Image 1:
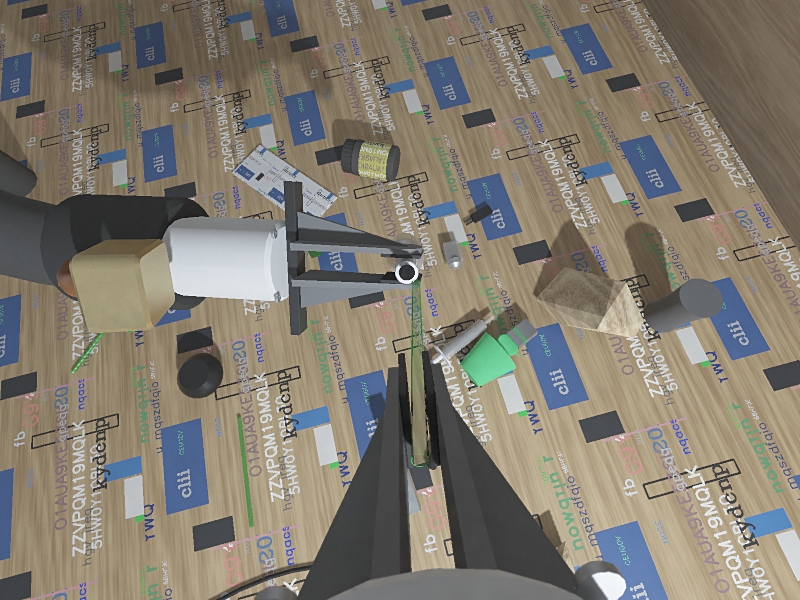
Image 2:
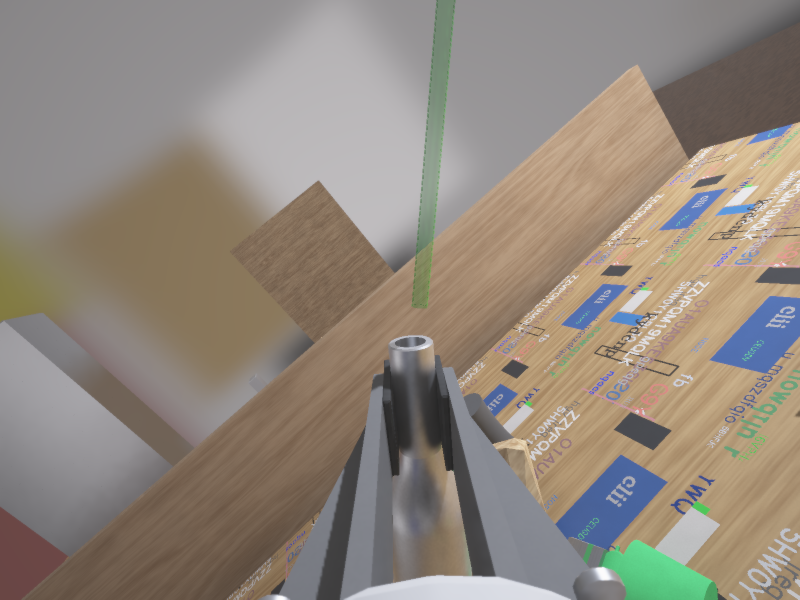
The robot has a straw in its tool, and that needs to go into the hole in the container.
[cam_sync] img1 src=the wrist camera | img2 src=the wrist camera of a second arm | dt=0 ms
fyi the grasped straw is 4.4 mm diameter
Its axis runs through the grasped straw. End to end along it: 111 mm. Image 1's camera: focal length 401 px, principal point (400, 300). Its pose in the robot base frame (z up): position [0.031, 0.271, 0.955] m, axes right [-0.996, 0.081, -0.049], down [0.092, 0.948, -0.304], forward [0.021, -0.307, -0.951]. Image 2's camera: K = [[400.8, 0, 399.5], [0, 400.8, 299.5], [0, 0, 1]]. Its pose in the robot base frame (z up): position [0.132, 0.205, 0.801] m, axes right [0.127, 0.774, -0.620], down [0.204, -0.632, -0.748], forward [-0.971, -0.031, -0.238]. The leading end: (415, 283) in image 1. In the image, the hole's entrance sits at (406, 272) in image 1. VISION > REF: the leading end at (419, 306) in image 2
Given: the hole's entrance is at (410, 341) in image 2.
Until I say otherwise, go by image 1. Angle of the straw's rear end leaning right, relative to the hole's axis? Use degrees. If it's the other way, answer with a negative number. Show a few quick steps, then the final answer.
Leading end at (415, 283)
50 mm back along its center line: (417, 333)
If it were straight, that would be at (421, 313)
The difference has a component of 4.1 px left
At about 2.69 px/mm, that's 4.1 / 2.69 = 1.5 mm
Its rear end leans asin(1.5 / 50) = 2° that way, so its leading end points right
So: -2
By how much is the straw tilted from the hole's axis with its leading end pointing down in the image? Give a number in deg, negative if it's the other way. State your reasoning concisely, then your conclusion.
Leading end at (415, 283)
50 mm back along its center line: (417, 333)
If it were straight, that would be at (421, 313)
The difference has a component of 21.2 px down in the image
At about 2.55 px/mm, that's 21.2 / 2.55 = 8.3 mm
Its rear end leans asin(8.3 / 50) = 10° that way, so its leading end points up in the image
So: -10
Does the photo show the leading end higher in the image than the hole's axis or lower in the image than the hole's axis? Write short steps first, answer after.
Leading end at (415, 283), hole at (406, 272)
Gap along the axis ≈ 8.4 mm
Pushed straight in, it lands at (415, 279)
Its miss has a component of 6.9 px down in the image
Scale that way ≈ 1.93 px/mm
Offset = 6.9 / 1.93 = 3.6 mm
So: Lower
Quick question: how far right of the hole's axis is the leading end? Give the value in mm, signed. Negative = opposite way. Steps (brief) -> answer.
Leading end at (415, 283), hole at (406, 272)
Gap along the axis ≈ 8.4 mm
Pushed straight in, it lands at (415, 279)
Its miss has a component of 8.4 px right
Scale that way ≈ 1.97 px/mm
Offset = 8.4 / 1.97 = 4.3 mm
So: +4.3
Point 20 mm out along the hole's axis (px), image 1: (407, 281)
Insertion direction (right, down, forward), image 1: [0.00, -0.26, 0.96]
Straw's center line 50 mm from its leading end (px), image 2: (436, 107)
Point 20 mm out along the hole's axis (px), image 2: (403, 267)
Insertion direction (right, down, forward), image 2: [0.10, 0.97, 0.22]
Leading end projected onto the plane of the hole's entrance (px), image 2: (422, 335)
